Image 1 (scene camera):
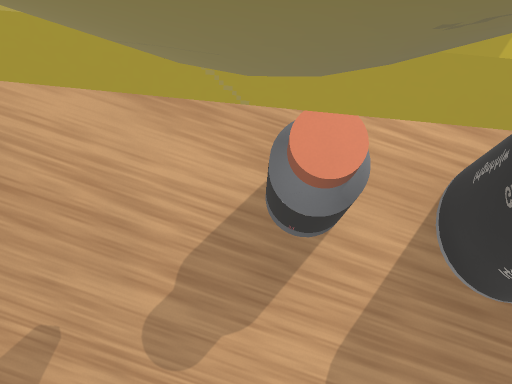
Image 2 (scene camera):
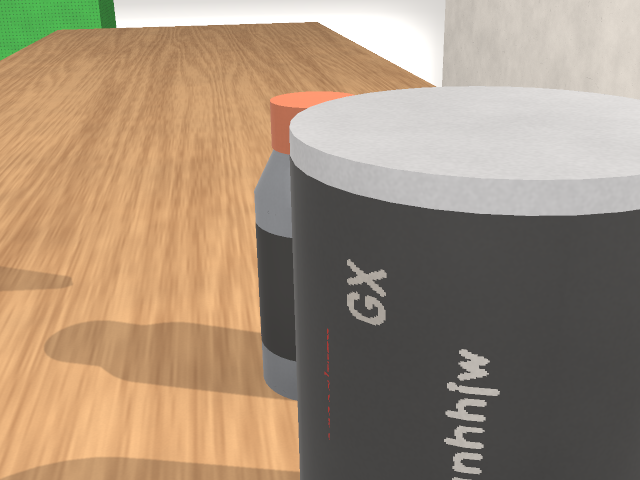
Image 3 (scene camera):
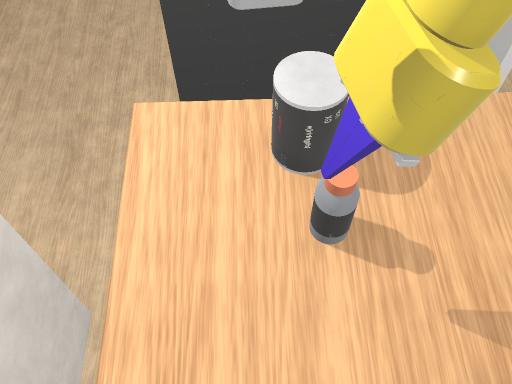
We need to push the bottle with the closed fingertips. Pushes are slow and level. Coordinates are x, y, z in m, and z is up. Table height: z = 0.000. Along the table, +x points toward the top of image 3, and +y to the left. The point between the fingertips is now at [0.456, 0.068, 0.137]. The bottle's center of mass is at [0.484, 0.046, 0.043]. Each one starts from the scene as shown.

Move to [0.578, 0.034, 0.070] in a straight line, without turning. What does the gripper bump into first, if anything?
The can

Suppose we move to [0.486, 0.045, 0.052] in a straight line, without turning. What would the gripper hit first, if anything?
The bottle
